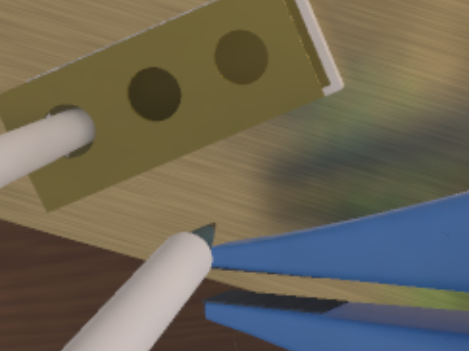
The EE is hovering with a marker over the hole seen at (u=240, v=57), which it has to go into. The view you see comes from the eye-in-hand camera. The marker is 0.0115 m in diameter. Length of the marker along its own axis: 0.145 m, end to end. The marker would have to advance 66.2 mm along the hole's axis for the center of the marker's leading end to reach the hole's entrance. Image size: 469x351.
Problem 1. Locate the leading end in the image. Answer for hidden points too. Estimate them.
(214, 224)
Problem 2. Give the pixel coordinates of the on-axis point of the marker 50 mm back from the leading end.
(152, 296)
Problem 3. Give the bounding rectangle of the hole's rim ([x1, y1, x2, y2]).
[213, 29, 268, 85]
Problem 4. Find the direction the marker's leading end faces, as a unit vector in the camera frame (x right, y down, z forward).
[0.10, -0.29, 0.95]
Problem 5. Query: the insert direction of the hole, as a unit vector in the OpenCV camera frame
[-0.01, -0.21, 0.98]
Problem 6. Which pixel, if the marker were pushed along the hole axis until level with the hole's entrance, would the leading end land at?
(245, 180)
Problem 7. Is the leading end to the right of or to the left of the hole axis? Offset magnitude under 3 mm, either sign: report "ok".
ok
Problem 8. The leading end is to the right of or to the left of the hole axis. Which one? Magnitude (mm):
Right, 0.4 mm
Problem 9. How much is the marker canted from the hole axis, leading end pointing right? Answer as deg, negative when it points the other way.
6
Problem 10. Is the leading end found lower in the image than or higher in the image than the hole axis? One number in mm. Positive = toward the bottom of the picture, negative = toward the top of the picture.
35.9
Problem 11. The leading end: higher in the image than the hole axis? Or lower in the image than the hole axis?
Lower
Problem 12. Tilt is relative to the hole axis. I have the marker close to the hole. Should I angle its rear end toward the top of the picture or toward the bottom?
Top
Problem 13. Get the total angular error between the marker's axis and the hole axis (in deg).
8°
